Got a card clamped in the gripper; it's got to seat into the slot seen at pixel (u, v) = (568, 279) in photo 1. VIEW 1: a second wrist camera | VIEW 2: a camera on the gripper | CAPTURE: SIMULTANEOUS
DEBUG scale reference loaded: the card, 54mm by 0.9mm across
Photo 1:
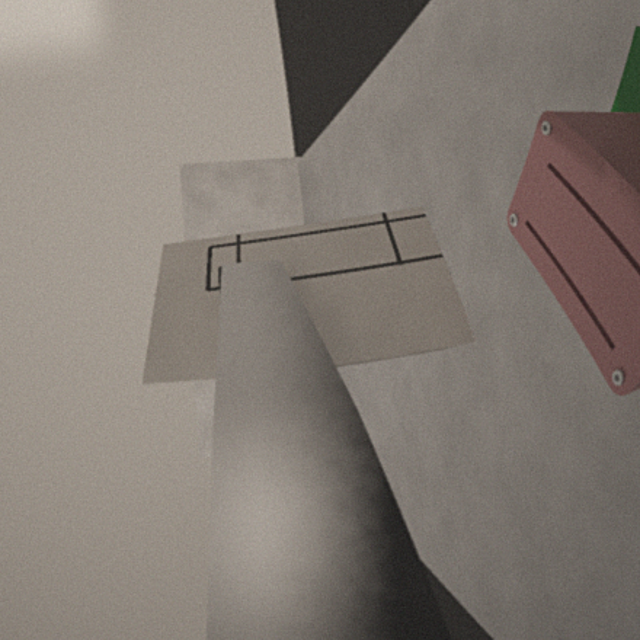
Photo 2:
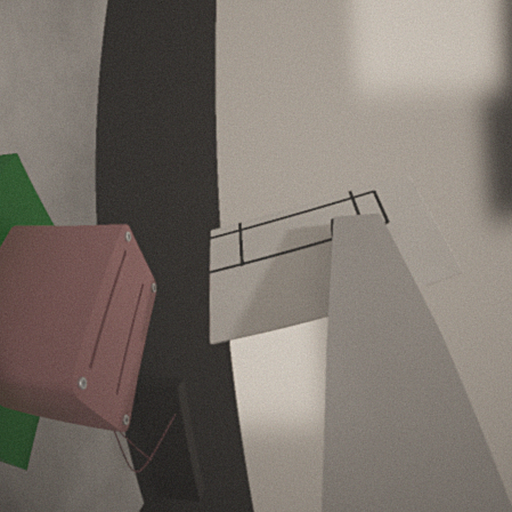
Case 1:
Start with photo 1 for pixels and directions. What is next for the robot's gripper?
Swing the card's tail end 2 degrees toward the top of the picture and 13 degrees nearer to the camera, pivoting on its tip. Shift the card 9.3 mm toward the bottom of the picture and 7.4 mm nearer to the camera. Then slide it straight in.
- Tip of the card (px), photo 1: (447,266)
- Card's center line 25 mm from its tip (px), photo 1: (363,280)
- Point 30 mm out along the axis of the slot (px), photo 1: (491,293)
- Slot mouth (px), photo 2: (108,304)
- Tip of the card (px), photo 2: (210,281)
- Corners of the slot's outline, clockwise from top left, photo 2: (124,250), (126,253), (91,369), (89,366)
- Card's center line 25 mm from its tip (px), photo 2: (273,265)
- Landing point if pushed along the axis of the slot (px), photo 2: (116,281)
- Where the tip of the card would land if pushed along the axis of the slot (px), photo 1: (550,252)
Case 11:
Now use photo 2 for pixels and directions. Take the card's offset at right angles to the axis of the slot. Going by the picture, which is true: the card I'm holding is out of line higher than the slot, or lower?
higher
